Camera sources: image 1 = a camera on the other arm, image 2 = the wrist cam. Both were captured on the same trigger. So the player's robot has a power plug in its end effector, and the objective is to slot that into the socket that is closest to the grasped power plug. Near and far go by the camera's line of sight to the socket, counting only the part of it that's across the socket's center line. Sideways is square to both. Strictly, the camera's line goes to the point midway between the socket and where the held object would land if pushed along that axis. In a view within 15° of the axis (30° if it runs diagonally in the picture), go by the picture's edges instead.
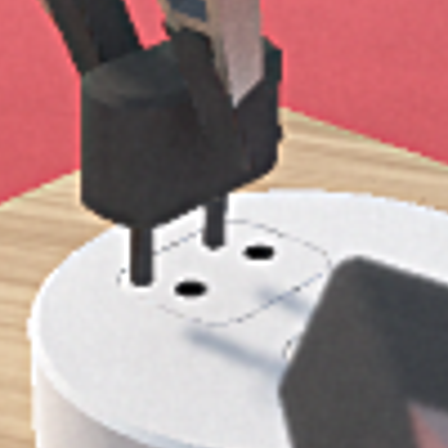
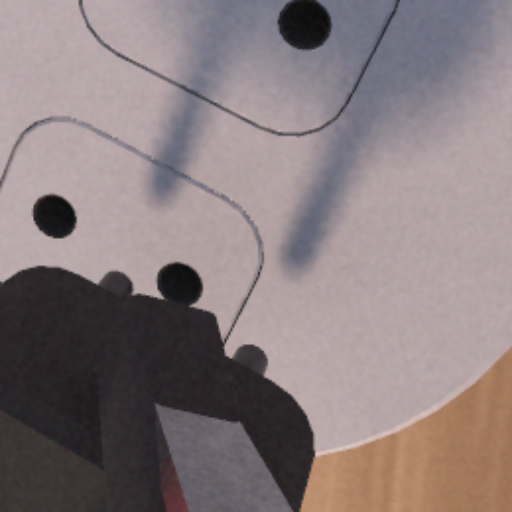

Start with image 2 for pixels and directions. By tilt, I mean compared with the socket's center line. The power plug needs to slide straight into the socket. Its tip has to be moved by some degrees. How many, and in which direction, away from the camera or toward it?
2 degrees, toward the camera.
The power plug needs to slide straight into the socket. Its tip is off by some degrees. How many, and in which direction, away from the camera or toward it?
2 degrees, away from the camera.
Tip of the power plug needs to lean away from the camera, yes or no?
No
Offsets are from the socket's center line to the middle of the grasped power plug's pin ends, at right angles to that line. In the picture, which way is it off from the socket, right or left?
right
